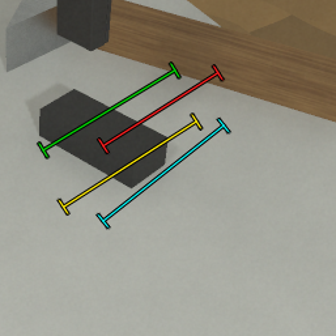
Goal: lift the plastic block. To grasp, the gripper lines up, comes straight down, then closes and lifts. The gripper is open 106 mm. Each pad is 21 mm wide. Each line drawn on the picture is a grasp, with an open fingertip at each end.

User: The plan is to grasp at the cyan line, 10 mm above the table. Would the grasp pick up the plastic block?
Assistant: No.
